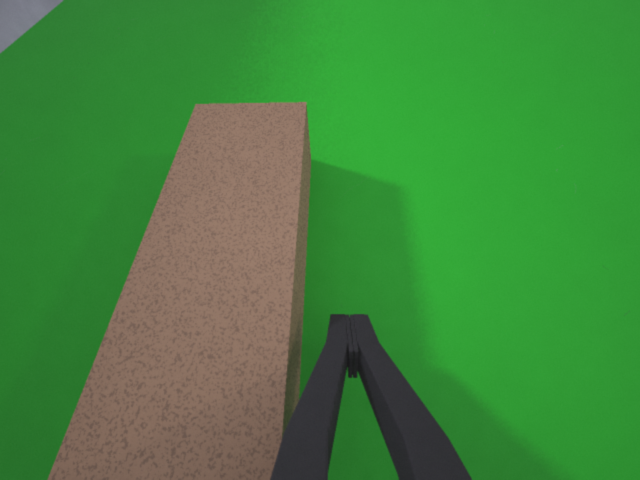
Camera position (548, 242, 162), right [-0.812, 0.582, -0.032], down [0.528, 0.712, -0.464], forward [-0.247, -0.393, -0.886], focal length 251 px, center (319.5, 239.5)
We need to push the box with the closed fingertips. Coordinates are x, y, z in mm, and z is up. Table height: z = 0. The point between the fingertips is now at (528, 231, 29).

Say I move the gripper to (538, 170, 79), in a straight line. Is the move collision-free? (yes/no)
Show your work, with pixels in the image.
Path of the gripper's tip: (348, 326) to (245, 196)
Height above the table: 29 mm to 79 mm
After 27 mm, a finger hits the box at (290, 321).
Answer: no

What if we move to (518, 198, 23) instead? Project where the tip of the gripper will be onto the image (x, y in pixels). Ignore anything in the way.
(325, 270)

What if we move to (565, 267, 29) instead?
(333, 454)

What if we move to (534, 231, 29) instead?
(339, 333)
